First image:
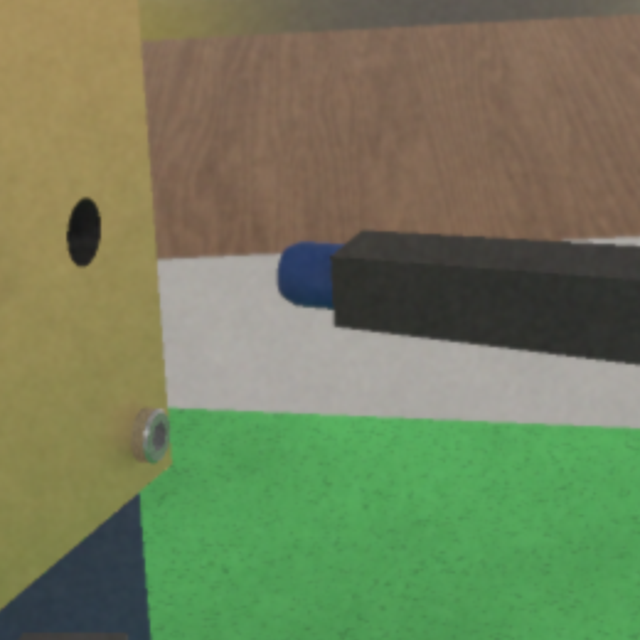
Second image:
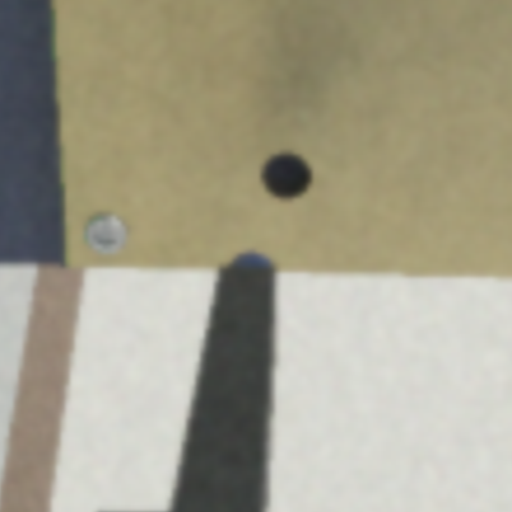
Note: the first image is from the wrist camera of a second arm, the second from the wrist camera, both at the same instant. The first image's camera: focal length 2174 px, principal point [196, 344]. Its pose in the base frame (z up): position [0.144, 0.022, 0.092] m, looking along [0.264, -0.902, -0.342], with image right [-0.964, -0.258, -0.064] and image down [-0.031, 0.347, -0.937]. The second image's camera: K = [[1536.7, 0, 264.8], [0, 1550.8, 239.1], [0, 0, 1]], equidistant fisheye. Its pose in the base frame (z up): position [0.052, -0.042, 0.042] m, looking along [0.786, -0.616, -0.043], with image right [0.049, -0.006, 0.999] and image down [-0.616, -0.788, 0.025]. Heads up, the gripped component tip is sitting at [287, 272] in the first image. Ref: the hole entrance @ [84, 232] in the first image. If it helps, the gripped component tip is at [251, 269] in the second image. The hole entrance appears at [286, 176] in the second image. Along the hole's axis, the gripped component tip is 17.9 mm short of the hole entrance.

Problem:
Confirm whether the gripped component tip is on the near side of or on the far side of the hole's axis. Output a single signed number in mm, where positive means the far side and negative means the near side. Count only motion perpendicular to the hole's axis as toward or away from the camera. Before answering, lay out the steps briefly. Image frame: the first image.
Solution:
The first image: tip at [287, 272], hole at [84, 232]
The second image: tip at [251, 269], hole at [286, 176]
Let g be the gap along the axis, d the offset away from the first image's camera, and s the offset downward in the first image
s ≈ 1.9 mm
In the first image it looks 17.7 mm out along the axis: 0.88 g + 0.48 d = 17.7
In the second image it looks 10.7 mm out along the axis: 0.42 g + 0.88 d - 0.24 s = 10.7
Solving: g = 17.8 mm, d = 4.2 mm
So: 4.2
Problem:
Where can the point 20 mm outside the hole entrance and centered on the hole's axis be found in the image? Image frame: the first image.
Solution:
[292, 250]
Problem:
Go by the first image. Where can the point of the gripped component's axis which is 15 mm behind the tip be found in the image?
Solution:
[452, 287]
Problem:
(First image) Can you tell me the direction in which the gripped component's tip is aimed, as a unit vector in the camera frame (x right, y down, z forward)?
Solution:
[-0.90, -0.10, 0.43]
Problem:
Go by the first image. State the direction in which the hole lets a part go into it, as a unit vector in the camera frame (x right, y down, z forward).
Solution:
[-0.90, -0.10, 0.43]
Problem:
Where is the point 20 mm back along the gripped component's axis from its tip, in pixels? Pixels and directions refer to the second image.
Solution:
[240, 363]
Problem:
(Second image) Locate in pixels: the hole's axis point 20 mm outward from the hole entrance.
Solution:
[279, 252]
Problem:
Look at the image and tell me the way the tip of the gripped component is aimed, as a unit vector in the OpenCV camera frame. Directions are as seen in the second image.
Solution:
[0.05, -0.45, 0.89]
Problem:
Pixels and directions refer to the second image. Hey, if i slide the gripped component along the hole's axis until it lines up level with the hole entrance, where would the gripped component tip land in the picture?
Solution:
[260, 200]
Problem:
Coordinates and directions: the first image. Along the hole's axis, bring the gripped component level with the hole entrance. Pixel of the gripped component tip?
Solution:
[105, 256]
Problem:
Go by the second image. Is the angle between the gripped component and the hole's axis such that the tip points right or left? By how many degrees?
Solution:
0 degrees
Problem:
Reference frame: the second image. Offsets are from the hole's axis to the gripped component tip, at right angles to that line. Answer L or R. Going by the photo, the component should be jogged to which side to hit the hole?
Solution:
R
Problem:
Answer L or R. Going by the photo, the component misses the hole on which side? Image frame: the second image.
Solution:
L
